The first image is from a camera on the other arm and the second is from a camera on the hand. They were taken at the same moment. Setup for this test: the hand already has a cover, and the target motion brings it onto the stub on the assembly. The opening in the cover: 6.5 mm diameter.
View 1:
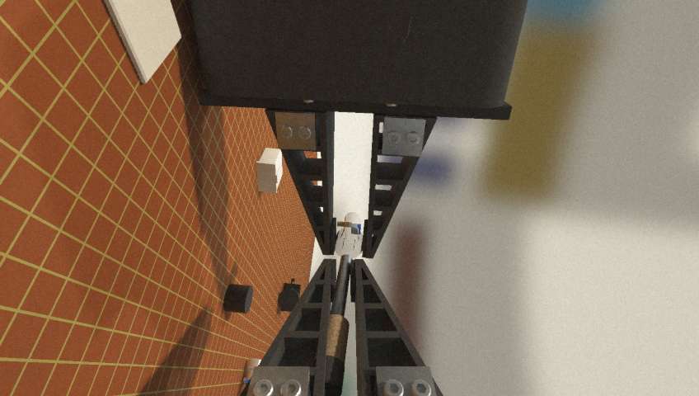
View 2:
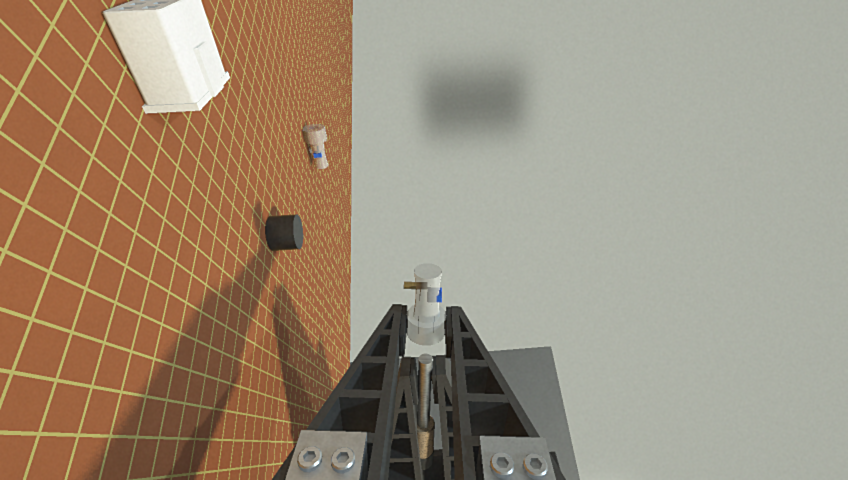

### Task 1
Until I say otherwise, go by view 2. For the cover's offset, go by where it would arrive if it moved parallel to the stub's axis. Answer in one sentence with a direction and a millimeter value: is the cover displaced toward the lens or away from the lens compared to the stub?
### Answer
It is displaced 2.1 mm away from the lens.

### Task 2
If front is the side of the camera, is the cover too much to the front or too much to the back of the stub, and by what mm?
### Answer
Too much to the back, 2.1 mm.
